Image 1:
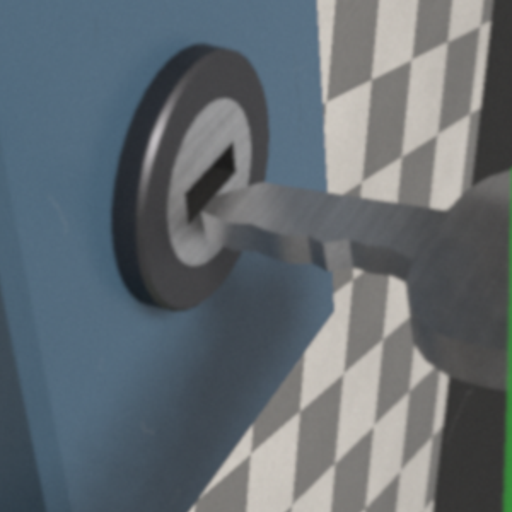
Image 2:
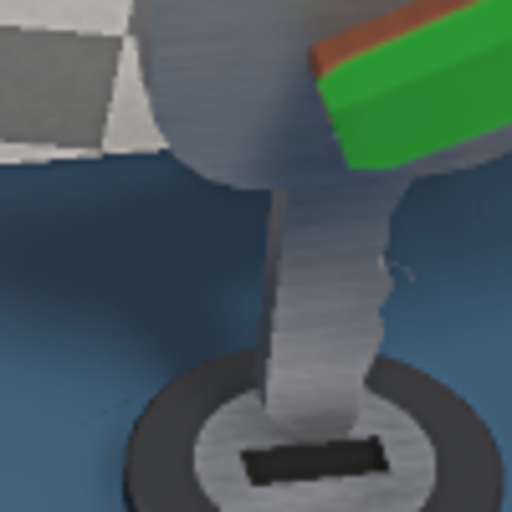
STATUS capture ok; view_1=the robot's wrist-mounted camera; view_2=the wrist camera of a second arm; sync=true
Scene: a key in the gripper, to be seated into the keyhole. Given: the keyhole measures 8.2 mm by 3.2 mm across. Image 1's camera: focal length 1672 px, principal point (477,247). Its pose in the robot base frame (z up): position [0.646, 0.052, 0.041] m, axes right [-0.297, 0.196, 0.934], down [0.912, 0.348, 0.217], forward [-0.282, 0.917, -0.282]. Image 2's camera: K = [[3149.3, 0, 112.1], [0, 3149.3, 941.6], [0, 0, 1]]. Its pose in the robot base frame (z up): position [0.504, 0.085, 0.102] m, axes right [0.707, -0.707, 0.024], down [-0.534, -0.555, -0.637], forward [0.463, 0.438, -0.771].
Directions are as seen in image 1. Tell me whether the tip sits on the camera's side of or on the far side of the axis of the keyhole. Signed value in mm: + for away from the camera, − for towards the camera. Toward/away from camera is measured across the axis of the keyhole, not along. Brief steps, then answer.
Image 1: tip at (210,217), keyhole at (210,182)
Image 2: tip at (321,424), keyhole at (315,461)
Let g be the gap along the axis, d the offset away from image 1's camera, and s the offset downward in image 1
s ≈ 2.7 mm
In image 1 it looks 0.7 mm out along the axis: 0.9 g + 0.43 d = 0.7
In image 2 it looks 0.1 mm across the axis (right is positive): -0.92 d + 0.38 s = 0.1
Solving: g = 0.3 mm, d = 1.0 mm
Answer: +1.0
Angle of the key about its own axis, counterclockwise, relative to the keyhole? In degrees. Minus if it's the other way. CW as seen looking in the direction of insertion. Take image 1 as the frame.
+1
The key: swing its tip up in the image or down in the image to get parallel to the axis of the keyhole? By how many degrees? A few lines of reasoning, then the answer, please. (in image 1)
Tip at (210,217)
20 mm back along its center line: (438,254)
If it were straight, that would be at (438,271)
The difference has a component of 16.7 px up in the image
At about 12.86 px/mm, that's 16.7 / 12.86 = 1.3 mm
Its rear end leans asin(1.3 / 20) = 4° that way, so its tip points down in the image
Answer: 4 degrees up
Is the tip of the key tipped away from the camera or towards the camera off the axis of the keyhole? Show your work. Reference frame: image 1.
If it were straight, the key would be seen about 65° from end-on
It's seen about 62° from end-on
Its rear end leans 65 - 62 = 3° towards the camera, so its tip points away from the camera
Answer: away
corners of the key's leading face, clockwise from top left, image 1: (214,195), (220,223), (207,239), (201,211)
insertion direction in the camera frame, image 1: [-0.93, -0.22, 0.28]
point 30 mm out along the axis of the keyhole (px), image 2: (359,5)
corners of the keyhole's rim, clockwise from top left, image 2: (238,450), (378,435), (391,472), (250,488)
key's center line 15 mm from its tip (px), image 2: (346,226)
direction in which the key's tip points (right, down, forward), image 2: [-0.04, 0.57, 0.82]
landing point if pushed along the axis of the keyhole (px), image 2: (320,428)
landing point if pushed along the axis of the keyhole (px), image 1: (208,216)
